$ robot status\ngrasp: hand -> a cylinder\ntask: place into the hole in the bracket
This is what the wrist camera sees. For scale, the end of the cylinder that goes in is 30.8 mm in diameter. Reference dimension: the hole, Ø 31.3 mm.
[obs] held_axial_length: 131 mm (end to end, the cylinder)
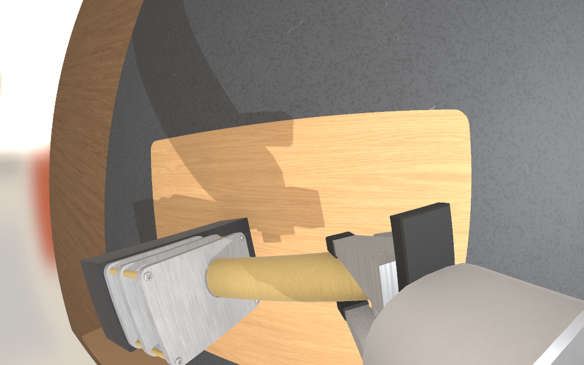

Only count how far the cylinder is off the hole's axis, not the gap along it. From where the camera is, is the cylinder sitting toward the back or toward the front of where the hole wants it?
front
